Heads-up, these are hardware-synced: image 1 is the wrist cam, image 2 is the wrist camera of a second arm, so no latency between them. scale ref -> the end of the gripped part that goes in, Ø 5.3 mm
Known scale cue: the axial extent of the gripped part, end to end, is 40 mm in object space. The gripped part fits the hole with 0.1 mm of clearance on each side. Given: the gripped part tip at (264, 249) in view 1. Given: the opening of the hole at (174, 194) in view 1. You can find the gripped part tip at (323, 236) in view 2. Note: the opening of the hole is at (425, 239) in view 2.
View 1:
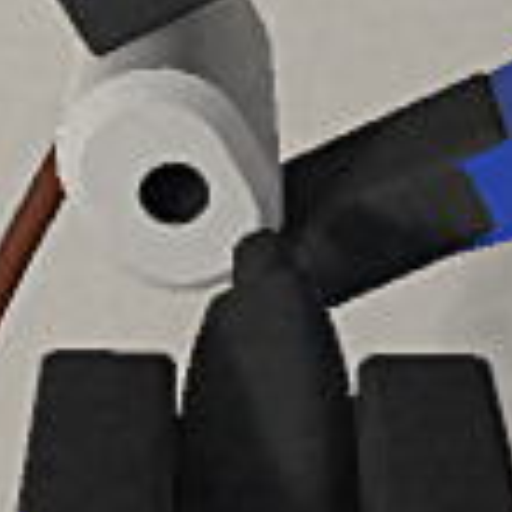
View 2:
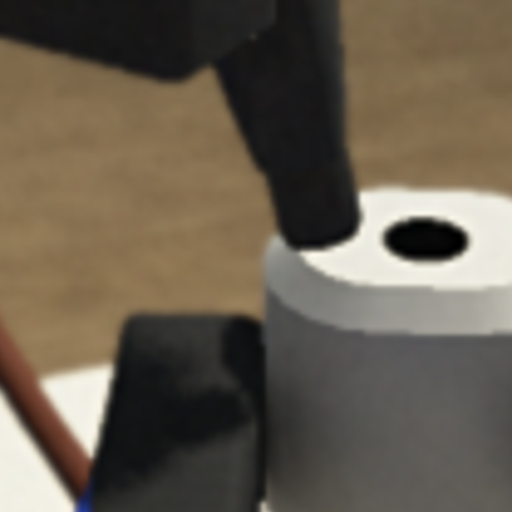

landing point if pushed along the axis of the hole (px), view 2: (323, 278)
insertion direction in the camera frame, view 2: [-0.02, 0.84, 0.55]

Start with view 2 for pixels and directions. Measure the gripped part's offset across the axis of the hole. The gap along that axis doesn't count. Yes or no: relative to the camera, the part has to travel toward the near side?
No

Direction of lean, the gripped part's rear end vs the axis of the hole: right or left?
left

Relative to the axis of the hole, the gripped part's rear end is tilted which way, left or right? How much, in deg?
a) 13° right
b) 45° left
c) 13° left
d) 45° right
c

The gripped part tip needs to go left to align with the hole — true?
no

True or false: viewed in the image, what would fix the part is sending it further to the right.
True
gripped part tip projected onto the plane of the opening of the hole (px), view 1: (264, 231)
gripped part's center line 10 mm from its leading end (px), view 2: (288, 83)
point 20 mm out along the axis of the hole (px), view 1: (167, 323)

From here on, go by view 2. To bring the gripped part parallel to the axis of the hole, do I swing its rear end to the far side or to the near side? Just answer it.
near side

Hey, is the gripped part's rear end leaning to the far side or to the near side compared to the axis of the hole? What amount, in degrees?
8° to the far side
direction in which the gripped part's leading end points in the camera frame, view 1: [-0.01, -0.73, 0.69]
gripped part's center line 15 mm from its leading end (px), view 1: (265, 389)
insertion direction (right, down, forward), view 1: [-0.03, -0.52, 0.85]
